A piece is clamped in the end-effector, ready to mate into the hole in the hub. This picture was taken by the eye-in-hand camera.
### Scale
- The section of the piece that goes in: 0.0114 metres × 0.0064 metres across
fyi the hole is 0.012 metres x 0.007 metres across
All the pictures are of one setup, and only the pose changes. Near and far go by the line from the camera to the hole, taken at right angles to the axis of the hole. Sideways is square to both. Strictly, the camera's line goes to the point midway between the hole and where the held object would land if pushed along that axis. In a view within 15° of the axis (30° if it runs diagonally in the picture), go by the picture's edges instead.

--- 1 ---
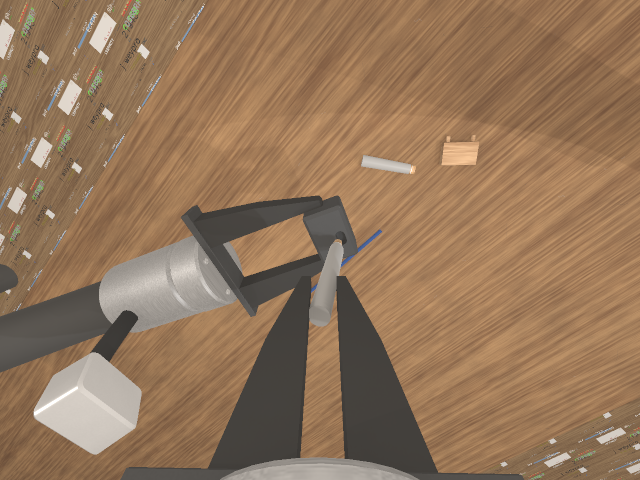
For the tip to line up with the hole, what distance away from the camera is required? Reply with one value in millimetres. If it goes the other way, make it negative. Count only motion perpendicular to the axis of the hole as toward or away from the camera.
-3

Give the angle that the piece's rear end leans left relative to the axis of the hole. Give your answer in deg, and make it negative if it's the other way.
10

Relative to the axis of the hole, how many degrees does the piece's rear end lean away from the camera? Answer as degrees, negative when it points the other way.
0
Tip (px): (337, 245)
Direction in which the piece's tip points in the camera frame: [0.19, -0.51, 0.84]
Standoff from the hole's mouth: 5 mm

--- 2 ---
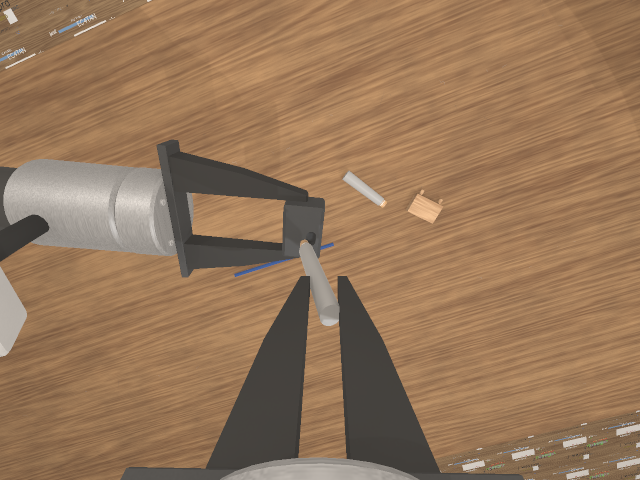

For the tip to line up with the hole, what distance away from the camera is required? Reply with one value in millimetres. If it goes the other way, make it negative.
-3

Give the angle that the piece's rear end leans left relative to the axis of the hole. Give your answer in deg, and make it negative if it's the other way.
-15
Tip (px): (304, 245)
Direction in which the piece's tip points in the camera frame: [-0.25, -0.50, 0.83]
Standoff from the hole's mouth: 7 mm

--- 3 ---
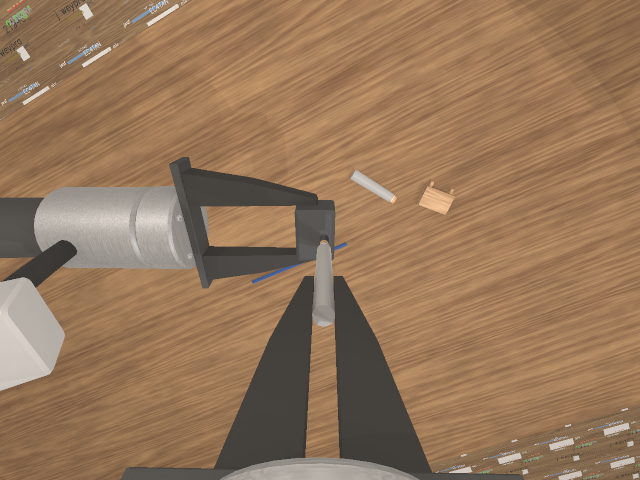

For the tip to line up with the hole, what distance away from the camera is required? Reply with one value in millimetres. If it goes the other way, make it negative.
0

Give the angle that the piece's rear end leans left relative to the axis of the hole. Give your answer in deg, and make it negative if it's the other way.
0

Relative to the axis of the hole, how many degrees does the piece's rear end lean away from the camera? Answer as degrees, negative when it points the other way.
0
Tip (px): (324, 246)
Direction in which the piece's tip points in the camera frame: [0.02, -0.49, 0.87]
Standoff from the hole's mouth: 7 mm

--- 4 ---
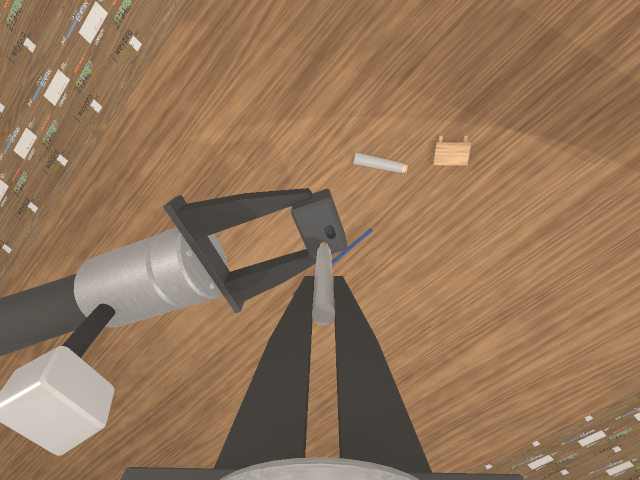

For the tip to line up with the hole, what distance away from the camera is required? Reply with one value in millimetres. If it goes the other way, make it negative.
-13

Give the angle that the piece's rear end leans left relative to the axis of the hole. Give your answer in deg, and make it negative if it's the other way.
1

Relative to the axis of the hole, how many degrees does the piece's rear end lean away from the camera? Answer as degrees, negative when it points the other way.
-2
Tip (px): (324, 248)
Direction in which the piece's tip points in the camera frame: [0.02, -0.45, 0.89]
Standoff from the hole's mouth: 2 mm

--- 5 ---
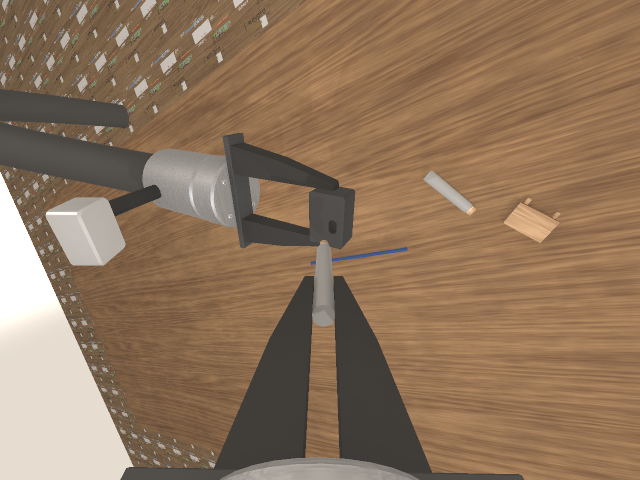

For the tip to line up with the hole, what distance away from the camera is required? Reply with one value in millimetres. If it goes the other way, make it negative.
-7

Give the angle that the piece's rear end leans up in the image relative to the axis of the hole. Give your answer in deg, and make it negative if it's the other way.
-21

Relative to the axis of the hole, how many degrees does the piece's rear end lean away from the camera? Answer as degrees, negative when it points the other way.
-18
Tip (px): (324, 246)
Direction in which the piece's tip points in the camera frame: [0.02, -0.49, 0.87]
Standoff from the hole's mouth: 15 mm

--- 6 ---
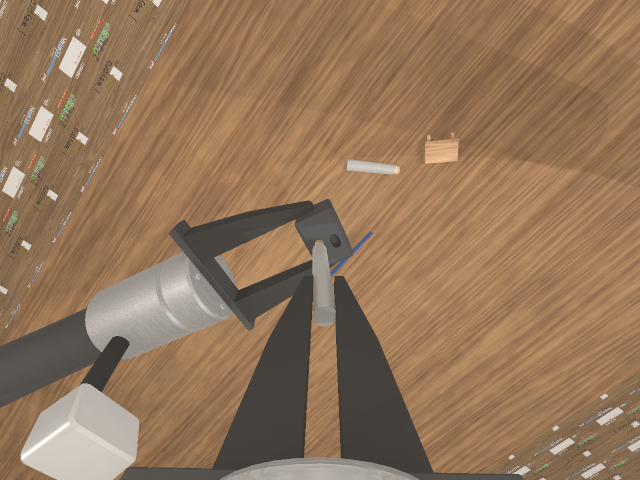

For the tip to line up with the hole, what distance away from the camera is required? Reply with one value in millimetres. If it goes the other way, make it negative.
-1

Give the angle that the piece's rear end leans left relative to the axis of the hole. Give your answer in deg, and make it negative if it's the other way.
1

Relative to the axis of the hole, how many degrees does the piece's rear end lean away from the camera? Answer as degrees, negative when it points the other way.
2
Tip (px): (319, 245)
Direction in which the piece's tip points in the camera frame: [-0.05, -0.49, 0.87]
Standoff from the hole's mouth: 1 mm

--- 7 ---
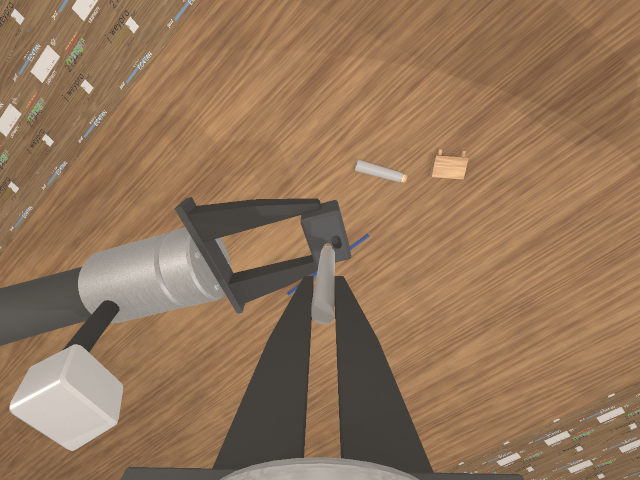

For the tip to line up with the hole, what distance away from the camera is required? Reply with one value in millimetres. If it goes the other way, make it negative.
-2

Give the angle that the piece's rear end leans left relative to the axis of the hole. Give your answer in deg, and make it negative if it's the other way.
4

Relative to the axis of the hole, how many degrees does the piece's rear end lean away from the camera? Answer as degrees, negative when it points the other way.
-5
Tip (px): (328, 249)
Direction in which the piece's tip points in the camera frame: [0.07, -0.43, 0.90]
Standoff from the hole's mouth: 6 mm

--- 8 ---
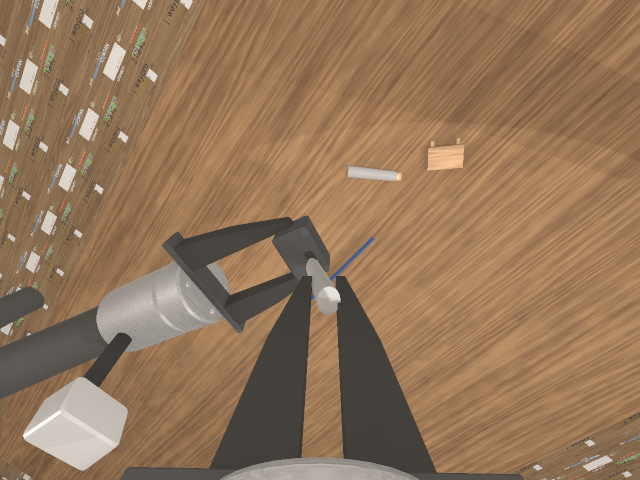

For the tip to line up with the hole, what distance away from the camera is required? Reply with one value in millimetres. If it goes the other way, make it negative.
-2

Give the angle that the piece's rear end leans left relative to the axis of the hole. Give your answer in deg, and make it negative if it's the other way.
-9

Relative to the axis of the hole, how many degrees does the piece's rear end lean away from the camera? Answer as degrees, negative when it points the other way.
-21
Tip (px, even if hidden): (311, 264)
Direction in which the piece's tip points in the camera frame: [-0.15, -0.17, 0.97]
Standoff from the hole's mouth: 7 mm
